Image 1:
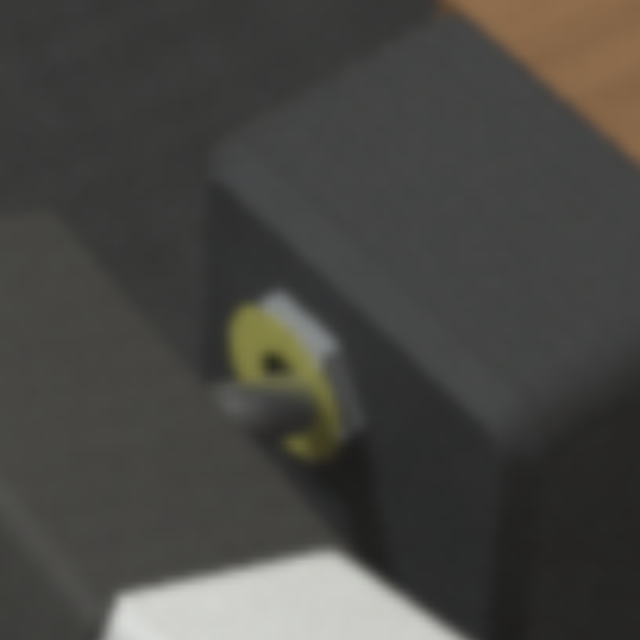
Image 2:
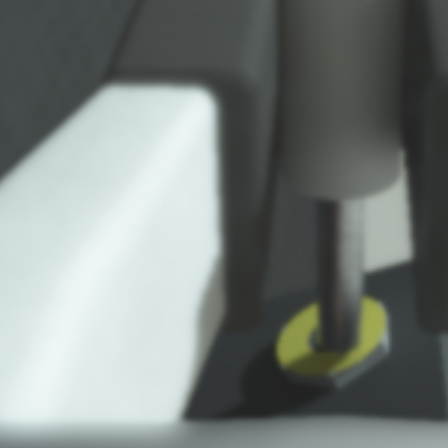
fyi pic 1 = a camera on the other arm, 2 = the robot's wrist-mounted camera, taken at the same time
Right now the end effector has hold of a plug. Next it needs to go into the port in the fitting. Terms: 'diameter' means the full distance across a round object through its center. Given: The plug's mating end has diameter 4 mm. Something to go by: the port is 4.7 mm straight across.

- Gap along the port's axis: 0.6 mm
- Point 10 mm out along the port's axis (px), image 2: x=292, y=254
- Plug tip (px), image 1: x=303, y=403
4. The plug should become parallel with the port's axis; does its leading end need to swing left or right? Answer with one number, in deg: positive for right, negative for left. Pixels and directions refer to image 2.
21.0
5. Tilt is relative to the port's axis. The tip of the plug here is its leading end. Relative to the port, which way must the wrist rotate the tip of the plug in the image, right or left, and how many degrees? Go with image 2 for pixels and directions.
Right, 21.0 degrees
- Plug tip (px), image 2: x=339, y=345
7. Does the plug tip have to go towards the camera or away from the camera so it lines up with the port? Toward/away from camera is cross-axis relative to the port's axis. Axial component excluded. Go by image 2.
Away
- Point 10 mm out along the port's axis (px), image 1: x=156, y=459
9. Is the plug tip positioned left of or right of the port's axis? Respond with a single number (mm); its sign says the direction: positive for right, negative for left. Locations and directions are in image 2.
0.2
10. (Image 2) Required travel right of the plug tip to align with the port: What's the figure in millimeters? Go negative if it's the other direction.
-0.2
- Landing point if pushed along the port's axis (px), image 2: x=341, y=350
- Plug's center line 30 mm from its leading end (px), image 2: x=342, y=36
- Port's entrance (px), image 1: x=285, y=383
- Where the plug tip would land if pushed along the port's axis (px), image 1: x=312, y=398
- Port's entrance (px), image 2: x=331, y=334
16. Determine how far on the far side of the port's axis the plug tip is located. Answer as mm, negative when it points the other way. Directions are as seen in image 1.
-2.2
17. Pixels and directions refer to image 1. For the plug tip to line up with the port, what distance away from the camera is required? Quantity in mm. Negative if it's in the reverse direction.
2.2
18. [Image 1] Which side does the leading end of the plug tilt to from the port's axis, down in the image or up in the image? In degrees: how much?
Down, 15.6°
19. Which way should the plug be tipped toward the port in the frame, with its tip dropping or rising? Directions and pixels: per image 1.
rising
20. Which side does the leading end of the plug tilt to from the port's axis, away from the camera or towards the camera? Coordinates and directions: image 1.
Away
